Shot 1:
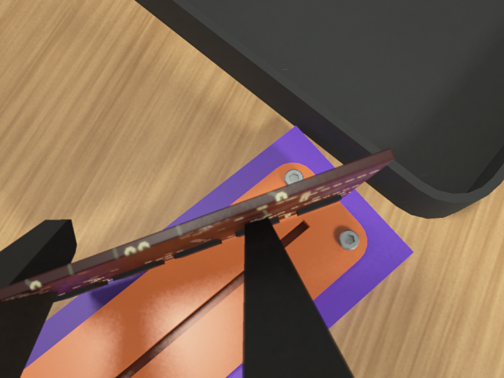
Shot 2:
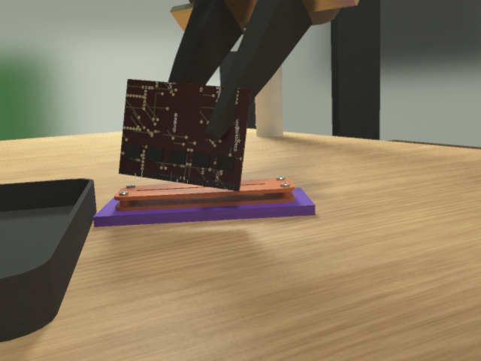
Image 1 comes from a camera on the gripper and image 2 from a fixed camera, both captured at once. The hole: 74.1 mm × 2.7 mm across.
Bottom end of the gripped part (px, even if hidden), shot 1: [205, 243]
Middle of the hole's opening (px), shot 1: [196, 315]
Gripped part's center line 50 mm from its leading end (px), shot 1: [144, 245]
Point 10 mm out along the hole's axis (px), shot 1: [191, 314]
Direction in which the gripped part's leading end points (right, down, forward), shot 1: [0.07, 0.11, 0.99]
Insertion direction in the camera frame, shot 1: [0.00, 0.28, 0.96]
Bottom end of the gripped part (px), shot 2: [176, 182]
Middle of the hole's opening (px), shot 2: [201, 187]
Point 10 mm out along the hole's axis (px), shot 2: [200, 170]
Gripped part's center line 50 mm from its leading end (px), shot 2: [186, 91]
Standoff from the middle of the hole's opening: 6 mm
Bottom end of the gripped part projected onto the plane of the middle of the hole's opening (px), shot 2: [177, 192]
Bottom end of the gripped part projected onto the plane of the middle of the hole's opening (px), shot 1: [207, 247]

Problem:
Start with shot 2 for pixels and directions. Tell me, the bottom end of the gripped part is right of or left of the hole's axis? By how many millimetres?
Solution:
Left, 13 mm

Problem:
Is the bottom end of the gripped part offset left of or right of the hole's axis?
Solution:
Left

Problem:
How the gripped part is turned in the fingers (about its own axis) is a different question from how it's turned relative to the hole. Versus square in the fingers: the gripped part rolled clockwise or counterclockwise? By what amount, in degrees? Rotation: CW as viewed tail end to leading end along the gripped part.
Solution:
Counterclockwise, 19°

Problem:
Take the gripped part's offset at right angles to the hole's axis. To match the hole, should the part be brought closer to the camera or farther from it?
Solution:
Farther

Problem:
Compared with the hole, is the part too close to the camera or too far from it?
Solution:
Too close

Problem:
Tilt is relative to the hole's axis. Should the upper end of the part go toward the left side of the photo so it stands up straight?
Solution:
Yes

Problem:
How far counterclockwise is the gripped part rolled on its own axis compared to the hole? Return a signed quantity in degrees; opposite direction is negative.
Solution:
-20

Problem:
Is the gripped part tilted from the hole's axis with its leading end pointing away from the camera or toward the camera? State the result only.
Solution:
Toward

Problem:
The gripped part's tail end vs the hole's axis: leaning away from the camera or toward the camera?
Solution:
Away

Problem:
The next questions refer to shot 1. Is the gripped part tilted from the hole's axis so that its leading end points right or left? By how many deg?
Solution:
Right, 4°

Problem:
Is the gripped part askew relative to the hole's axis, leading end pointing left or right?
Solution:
Right
